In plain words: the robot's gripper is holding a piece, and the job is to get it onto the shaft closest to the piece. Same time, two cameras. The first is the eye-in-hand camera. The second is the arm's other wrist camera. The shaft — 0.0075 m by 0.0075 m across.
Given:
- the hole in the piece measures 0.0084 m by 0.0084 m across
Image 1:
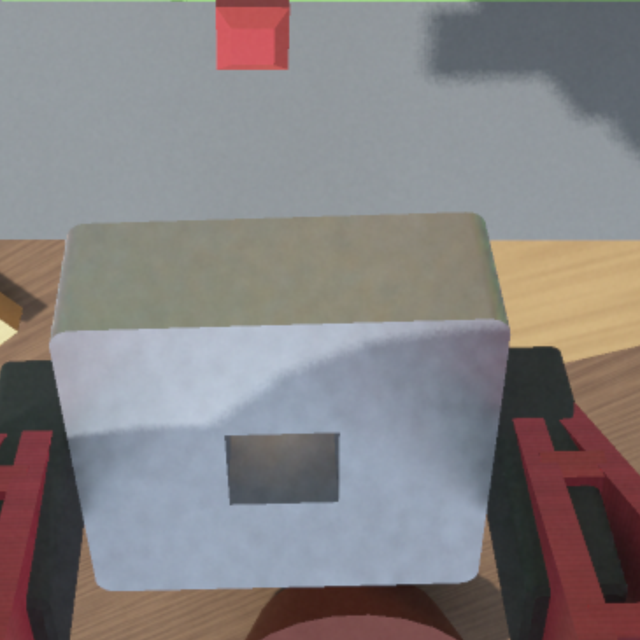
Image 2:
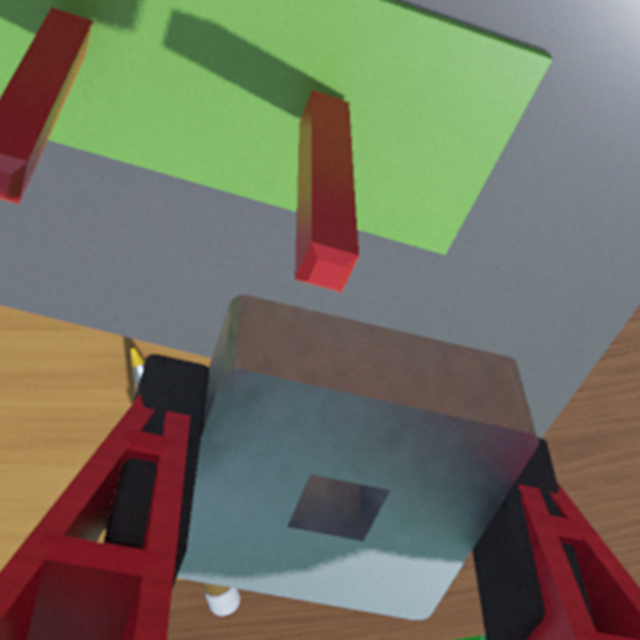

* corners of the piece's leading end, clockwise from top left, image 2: (233, 289), (521, 357), (416, 540), (167, 492)
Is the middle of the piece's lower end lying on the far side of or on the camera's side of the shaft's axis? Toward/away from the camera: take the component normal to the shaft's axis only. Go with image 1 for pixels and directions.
far side
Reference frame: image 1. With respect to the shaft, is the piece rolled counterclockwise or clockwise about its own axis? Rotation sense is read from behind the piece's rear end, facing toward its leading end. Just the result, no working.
counterclockwise
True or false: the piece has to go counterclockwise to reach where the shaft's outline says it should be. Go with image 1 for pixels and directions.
False.
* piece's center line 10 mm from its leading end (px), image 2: (337, 499)
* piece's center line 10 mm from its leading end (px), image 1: (282, 457)
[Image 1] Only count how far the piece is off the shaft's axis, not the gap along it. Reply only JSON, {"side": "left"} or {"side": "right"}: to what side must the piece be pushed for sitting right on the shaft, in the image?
{"side": "left"}
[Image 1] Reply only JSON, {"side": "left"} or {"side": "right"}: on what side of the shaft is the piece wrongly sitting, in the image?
{"side": "right"}
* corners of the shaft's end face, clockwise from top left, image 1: (231, 28), (274, 28), (273, 65), (231, 65)
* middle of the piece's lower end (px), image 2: (334, 428)
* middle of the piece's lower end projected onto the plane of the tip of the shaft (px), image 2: (330, 234)
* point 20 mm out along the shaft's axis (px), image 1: (253, 165)
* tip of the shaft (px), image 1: (252, 47)
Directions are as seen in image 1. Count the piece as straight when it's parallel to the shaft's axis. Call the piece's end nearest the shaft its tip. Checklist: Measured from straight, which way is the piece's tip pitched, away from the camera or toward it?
The tip is pitched 2° toward the camera.
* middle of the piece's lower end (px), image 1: (279, 357)
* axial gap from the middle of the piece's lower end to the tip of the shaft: 36.8 mm
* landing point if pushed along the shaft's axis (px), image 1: (271, 104)
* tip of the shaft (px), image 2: (326, 274)
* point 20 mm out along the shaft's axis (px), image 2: (328, 370)
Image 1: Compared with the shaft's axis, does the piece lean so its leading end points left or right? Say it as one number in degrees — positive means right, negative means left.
0
